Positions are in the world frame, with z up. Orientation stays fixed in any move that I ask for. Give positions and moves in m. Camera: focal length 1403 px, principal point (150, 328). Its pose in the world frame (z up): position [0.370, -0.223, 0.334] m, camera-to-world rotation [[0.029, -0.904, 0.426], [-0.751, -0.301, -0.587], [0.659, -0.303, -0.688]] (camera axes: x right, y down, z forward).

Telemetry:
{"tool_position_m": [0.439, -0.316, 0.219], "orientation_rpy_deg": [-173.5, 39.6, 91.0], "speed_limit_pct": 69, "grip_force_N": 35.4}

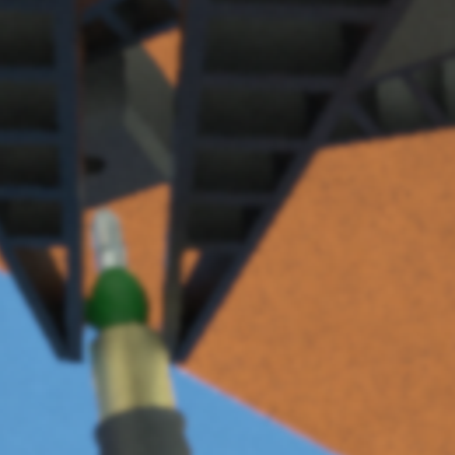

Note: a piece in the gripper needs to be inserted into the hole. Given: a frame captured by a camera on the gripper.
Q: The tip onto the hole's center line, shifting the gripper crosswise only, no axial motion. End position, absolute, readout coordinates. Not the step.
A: [0.438, -0.319, 0.213]
